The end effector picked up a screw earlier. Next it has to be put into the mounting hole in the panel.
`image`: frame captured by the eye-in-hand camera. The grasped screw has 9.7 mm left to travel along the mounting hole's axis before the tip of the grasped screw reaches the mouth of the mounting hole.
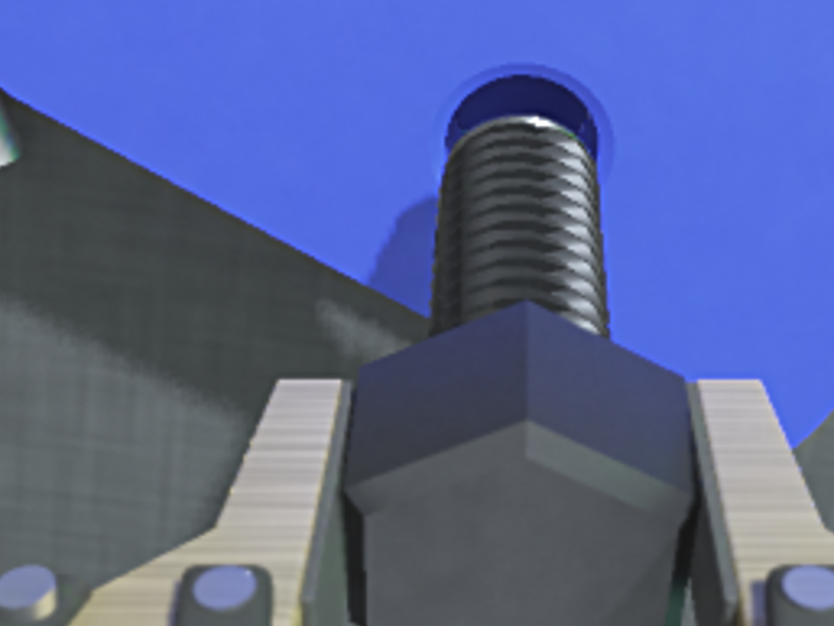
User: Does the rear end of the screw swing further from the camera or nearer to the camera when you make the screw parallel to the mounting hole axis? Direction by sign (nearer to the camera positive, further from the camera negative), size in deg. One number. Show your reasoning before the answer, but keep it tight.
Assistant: Leading end at (519, 176)
50 mm back along its center line: (518, 480)
If it were straight, that would be at (519, 410)
The difference has a component of 75.6 px further from the camera
At about 8.71 px/mm, that's 75.6 / 8.71 = 8.7 mm
Its rear end leans asin(8.7 / 50) = 10° that way, so its leading end points nearer to the camera
So: 10
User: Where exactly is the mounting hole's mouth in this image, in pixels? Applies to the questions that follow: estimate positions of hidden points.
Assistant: (521, 149)
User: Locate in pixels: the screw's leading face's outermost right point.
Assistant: (592, 176)
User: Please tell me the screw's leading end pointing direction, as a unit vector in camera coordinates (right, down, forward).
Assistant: [0.00, -0.57, 0.82]
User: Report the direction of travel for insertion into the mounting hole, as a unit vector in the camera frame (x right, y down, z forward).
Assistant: [0.00, -0.41, 0.91]
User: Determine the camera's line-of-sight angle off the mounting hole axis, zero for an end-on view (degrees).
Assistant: 25 degrees
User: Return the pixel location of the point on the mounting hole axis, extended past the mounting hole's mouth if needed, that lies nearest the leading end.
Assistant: (522, 181)
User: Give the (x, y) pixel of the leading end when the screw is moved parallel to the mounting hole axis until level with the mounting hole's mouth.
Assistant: (519, 144)
